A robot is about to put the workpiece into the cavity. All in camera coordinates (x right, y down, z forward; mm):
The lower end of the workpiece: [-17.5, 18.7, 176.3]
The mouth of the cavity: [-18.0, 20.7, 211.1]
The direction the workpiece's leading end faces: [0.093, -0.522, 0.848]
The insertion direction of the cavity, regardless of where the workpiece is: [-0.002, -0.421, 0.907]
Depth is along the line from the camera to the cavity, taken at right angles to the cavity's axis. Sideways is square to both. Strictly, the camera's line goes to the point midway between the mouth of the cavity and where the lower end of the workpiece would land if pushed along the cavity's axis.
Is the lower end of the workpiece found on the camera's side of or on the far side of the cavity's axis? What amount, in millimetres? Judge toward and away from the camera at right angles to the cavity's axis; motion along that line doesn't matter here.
16 mm to the camera's side
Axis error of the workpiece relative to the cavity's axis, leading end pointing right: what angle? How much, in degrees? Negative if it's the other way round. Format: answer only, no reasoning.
4
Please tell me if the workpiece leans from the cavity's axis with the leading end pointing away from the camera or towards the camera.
Towards
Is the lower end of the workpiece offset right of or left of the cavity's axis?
Left
